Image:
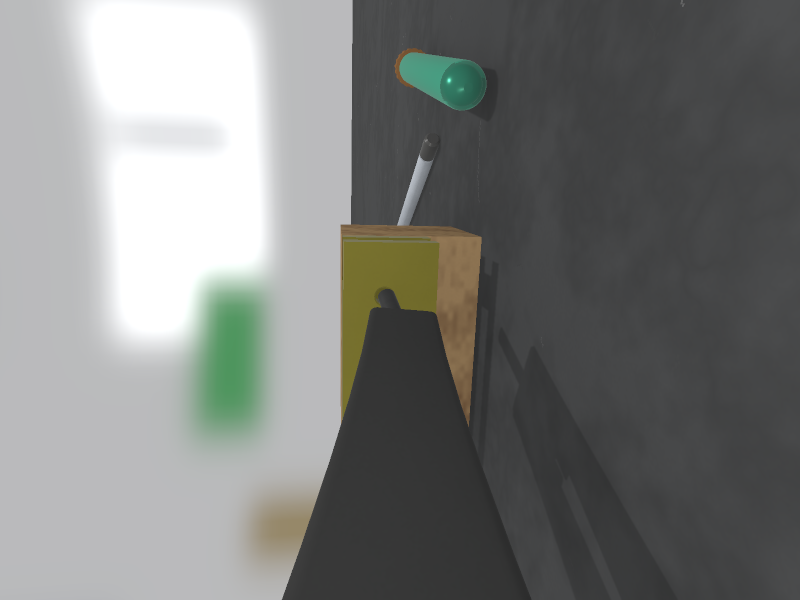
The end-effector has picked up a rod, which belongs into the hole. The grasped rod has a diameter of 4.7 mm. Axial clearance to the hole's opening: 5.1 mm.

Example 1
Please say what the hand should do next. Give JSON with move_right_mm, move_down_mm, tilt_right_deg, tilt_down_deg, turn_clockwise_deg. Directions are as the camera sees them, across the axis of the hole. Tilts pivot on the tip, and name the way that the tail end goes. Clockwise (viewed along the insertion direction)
{"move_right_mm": 0.2, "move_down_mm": 1.7, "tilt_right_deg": -7, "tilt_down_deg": -22, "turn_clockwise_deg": 0}

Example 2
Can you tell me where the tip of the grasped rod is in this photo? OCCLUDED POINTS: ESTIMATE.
(385, 294)

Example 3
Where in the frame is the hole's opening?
(384, 296)

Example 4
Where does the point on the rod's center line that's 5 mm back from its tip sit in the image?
(390, 305)

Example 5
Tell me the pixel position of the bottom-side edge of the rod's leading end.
(385, 299)

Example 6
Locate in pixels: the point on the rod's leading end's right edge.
(391, 294)

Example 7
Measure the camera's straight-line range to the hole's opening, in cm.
13.3 cm

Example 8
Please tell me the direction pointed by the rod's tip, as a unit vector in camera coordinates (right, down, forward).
[-0.24, -0.57, 0.78]

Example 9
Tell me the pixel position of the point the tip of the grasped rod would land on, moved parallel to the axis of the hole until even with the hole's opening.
(383, 290)

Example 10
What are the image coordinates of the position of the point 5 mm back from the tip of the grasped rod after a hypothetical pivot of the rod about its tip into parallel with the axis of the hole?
(387, 298)
